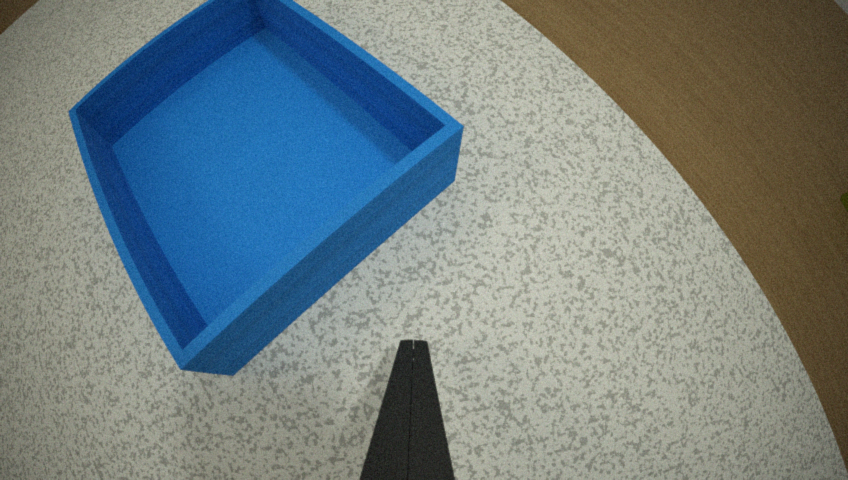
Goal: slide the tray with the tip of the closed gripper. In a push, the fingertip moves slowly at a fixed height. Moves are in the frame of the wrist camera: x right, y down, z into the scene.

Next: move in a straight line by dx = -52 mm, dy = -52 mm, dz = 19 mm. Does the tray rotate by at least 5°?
No.

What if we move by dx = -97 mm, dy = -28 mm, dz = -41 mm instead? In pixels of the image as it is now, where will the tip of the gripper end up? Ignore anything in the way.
(53, 252)

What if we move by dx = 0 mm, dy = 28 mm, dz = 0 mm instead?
(414, 429)

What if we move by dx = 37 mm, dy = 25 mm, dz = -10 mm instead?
(538, 431)

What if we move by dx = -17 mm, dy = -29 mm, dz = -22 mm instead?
(339, 251)
